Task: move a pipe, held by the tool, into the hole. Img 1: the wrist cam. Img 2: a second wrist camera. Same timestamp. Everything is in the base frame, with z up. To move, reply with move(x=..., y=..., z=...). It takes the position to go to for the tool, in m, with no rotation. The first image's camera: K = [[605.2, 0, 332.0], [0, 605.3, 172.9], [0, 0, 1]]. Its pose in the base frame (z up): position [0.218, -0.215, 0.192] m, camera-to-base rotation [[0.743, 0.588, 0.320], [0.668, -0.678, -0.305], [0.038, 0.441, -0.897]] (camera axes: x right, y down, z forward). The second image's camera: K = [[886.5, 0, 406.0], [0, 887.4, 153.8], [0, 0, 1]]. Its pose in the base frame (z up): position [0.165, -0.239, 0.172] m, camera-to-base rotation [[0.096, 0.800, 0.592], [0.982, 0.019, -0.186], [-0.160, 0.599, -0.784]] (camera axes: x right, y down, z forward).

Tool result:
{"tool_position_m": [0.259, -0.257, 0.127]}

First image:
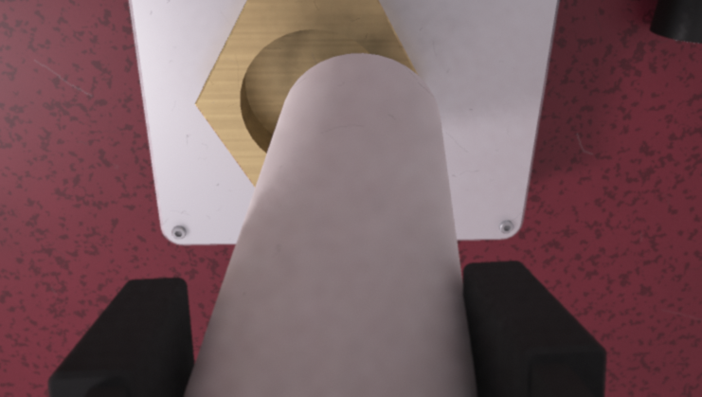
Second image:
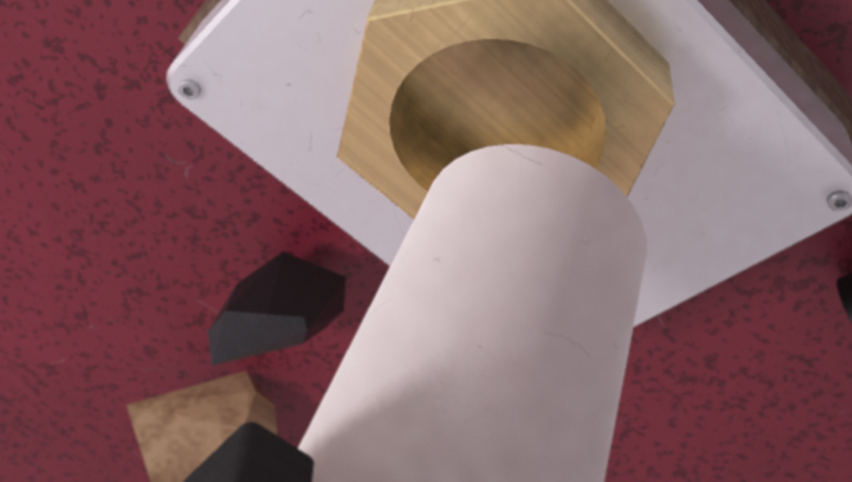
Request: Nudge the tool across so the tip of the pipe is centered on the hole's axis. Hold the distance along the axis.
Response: move(x=0.252, y=-0.264, z=0.127)
